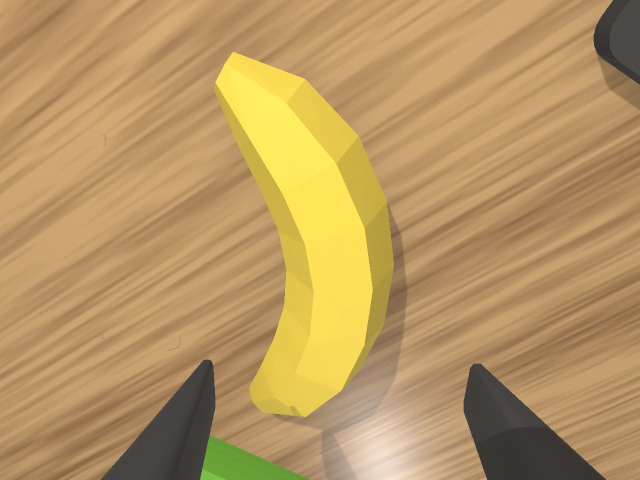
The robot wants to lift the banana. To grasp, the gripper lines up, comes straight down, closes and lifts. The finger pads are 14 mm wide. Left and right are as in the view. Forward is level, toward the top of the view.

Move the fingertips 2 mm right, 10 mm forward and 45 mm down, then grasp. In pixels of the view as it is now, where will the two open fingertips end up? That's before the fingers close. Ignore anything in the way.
[242, 260] and [435, 264]

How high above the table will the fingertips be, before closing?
12 mm

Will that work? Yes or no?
Yes

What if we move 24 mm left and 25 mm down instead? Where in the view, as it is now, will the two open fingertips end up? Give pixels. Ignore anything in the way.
[144, 325] and [358, 329]

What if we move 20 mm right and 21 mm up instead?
[295, 451] and [592, 453]

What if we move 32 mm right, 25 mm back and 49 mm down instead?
[337, 343] and [508, 346]
